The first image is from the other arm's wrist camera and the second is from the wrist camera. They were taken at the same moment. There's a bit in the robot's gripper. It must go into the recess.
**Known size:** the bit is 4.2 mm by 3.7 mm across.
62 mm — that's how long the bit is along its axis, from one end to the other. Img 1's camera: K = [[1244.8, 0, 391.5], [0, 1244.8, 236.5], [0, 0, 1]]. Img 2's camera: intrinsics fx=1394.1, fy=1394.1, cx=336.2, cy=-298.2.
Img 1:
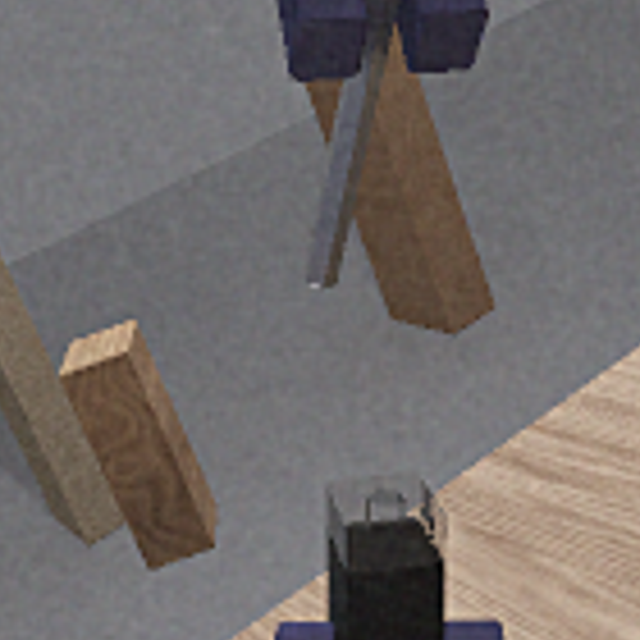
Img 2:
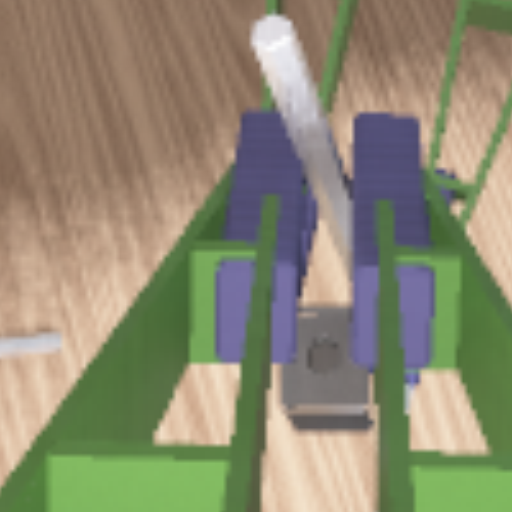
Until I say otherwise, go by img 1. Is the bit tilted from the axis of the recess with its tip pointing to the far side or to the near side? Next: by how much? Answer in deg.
11.9° to the far side
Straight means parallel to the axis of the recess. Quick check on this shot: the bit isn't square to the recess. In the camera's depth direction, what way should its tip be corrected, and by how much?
Toward the camera, 11.9°
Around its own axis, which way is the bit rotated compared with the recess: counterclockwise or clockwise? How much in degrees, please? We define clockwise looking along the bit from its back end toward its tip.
Unclear from this view: probably between 11.0° clockwise and 26.0° counterclockwise. I'd look again from closer, or from another side.
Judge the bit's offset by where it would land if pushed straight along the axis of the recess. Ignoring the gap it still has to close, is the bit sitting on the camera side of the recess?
Yes
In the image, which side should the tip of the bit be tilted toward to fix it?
Right
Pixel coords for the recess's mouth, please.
x=385, y=496
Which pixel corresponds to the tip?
x=319, y=281
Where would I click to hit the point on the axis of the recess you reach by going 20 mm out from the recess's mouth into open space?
x=387, y=342
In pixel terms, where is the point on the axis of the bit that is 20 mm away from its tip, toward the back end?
x=353, y=122
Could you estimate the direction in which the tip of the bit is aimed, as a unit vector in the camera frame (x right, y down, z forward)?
[-0.21, 0.88, 0.42]
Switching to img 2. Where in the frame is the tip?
x=379, y=311
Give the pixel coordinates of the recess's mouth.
x=323, y=355
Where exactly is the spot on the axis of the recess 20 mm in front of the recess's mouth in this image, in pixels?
x=315, y=331
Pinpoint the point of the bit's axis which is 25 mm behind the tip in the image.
x=342, y=216
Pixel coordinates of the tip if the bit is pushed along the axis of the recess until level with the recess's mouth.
x=382, y=347
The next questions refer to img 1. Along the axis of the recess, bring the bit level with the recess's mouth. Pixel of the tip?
x=319, y=506
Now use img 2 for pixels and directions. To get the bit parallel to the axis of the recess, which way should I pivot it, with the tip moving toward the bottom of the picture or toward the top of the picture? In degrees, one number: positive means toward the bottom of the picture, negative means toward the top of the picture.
-13.8
